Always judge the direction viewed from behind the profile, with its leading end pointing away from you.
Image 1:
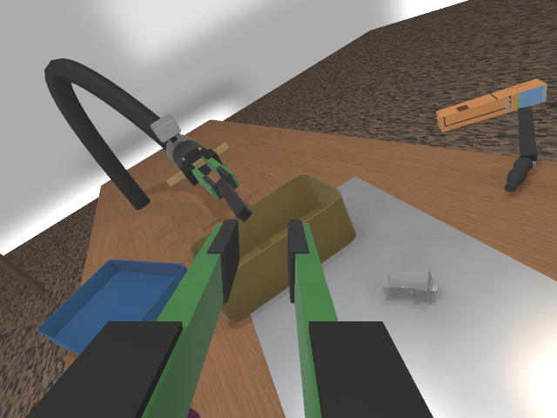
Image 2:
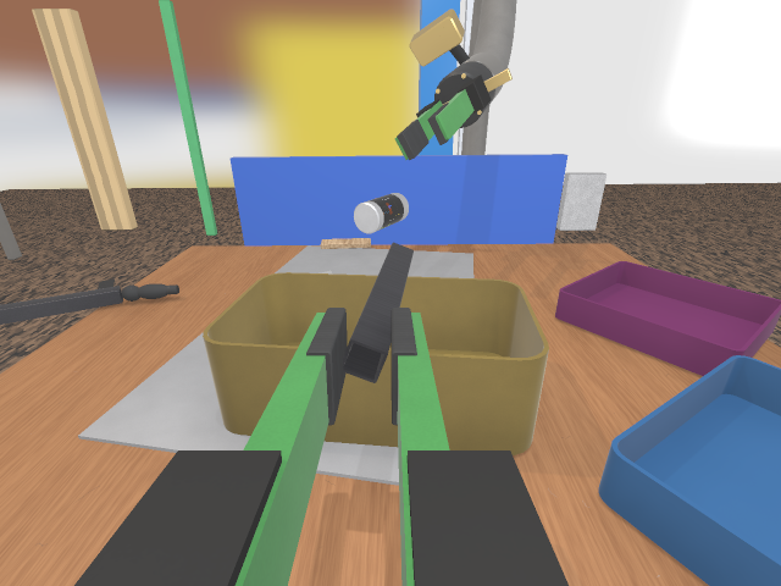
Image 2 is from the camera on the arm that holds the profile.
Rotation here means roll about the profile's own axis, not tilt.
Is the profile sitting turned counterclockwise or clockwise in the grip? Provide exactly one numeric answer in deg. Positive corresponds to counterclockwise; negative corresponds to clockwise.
-19

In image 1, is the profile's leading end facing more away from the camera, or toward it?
Toward
